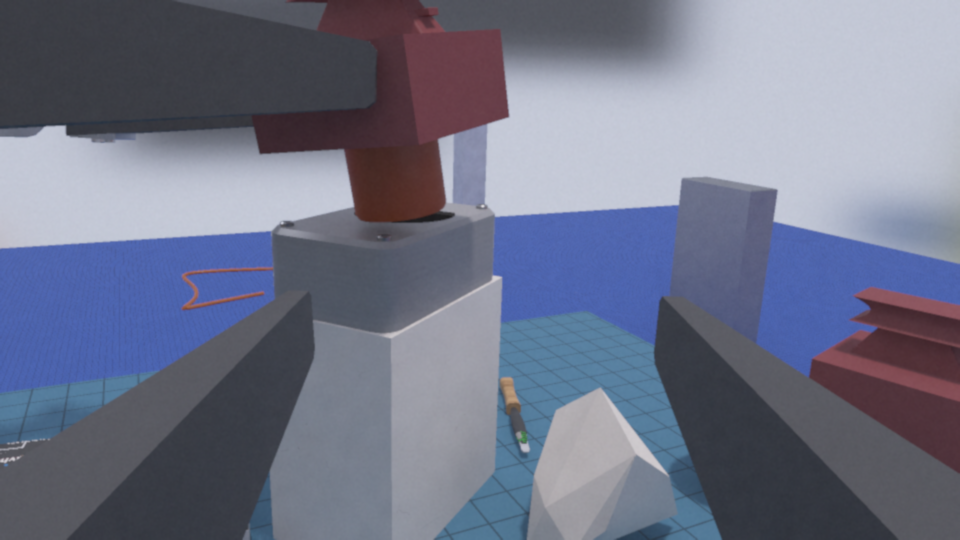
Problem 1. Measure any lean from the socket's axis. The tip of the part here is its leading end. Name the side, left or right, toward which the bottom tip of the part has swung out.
right

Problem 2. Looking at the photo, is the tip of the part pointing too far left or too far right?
It's pointing too far right.

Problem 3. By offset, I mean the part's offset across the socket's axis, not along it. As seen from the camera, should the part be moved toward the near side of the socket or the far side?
far

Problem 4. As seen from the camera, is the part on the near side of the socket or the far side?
near

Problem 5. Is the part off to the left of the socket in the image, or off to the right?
It's off to the left.

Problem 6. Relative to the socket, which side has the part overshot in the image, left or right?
Left
